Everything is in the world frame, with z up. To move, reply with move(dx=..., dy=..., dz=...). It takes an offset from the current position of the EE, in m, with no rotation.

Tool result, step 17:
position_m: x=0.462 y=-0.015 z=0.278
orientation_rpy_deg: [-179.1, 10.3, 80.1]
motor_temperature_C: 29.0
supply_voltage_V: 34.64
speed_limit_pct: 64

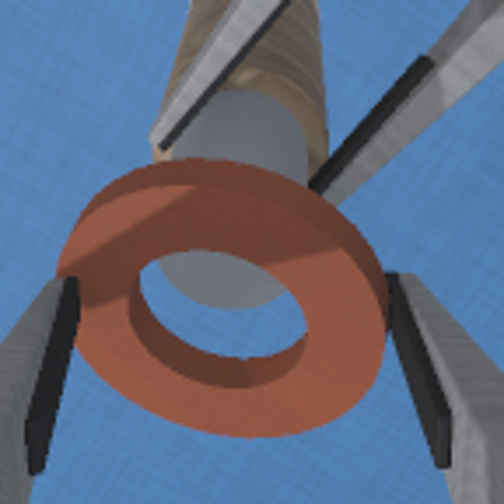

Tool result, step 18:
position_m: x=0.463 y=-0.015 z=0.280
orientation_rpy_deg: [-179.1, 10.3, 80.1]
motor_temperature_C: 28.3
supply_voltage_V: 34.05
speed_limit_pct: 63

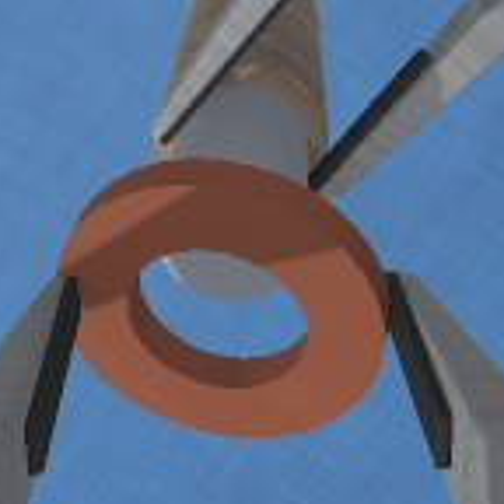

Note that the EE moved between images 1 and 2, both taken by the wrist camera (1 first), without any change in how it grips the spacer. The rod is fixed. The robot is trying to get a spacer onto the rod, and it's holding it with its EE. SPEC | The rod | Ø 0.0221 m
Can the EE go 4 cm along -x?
move(dx=-0.040, dy=0.000, dz=0.000)
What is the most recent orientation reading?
[-179.1, 10.3, 80.1]
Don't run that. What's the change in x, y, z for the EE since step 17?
x=0.001 y=0.000 z=0.002
